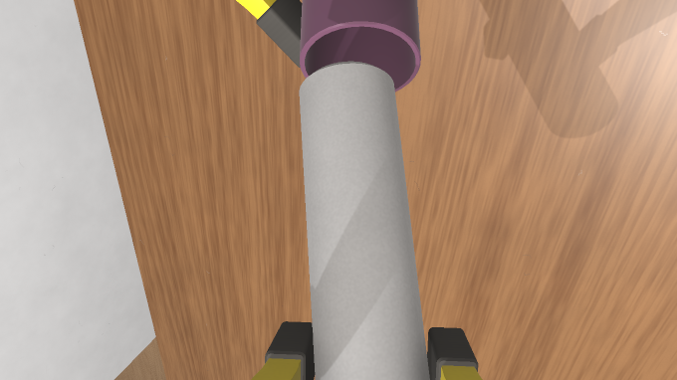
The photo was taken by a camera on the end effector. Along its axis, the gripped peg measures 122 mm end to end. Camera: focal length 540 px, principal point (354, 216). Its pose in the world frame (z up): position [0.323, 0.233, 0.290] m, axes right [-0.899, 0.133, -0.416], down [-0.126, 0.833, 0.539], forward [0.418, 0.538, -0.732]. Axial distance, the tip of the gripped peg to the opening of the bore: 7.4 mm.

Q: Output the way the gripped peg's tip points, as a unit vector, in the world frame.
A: [0.33, -0.62, -0.71]
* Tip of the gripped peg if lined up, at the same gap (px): (360, 87)
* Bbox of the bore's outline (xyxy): [304, 26, 415, 97]
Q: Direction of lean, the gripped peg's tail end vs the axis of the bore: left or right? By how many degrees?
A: Right, 4 degrees
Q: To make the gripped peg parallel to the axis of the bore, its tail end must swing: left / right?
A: Left
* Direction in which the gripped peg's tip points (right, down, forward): [-0.08, -0.94, 0.32]
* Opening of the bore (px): (360, 65)
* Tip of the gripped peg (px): (346, 85)
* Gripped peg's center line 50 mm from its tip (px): (361, 260)
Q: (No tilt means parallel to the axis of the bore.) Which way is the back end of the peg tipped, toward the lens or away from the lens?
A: Away from the lens
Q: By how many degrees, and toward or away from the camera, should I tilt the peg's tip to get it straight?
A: 4 degrees, away from the camera.
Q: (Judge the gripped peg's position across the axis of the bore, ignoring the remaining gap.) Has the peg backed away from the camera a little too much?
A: No
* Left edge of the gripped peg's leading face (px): (306, 88)
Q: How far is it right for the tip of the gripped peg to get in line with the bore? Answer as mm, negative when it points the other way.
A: +3.9
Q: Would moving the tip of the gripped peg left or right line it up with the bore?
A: Right
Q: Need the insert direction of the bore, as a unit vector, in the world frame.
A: [0.28, -0.57, -0.78]
